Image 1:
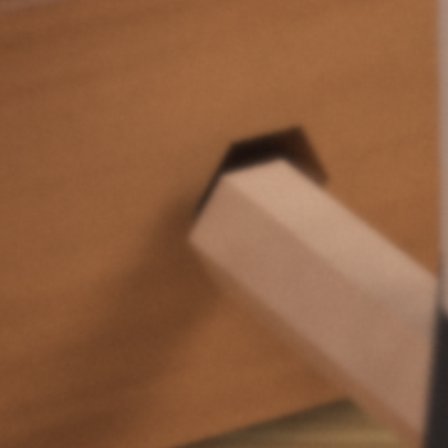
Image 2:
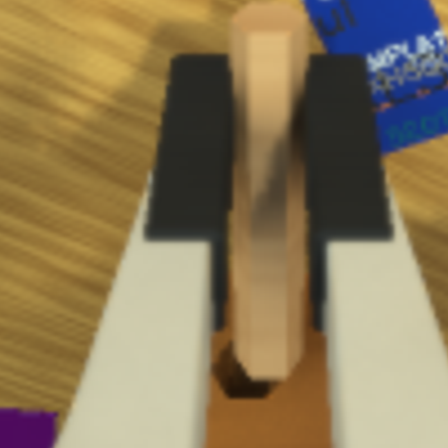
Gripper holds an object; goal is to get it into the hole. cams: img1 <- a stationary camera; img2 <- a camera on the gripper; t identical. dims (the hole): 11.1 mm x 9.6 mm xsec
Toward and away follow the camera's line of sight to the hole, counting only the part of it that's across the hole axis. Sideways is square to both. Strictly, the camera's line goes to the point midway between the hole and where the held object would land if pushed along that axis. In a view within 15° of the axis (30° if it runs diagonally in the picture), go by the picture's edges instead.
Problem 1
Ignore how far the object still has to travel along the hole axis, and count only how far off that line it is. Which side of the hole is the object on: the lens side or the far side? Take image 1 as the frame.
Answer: the lens side
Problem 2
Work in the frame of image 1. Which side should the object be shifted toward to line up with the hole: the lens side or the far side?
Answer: the far side
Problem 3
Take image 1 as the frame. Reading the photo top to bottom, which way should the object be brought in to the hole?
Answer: Toward the top
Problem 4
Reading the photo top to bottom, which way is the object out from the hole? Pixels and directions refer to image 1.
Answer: Toward the bottom
